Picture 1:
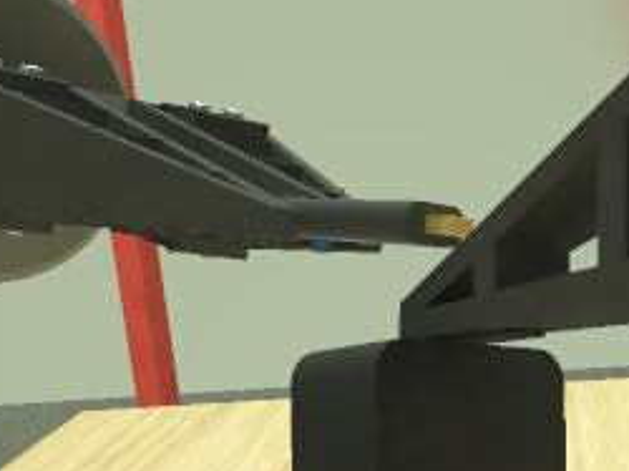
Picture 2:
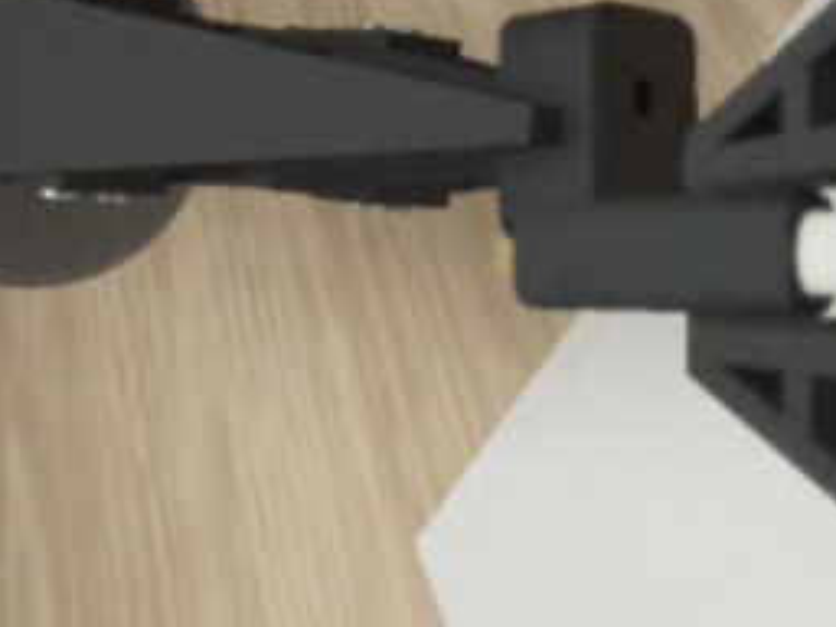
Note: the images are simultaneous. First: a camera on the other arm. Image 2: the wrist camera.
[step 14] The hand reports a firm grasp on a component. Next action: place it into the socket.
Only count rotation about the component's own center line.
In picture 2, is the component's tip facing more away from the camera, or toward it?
away
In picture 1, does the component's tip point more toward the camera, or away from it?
toward
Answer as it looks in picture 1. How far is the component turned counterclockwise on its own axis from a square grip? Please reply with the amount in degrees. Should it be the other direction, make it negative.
0
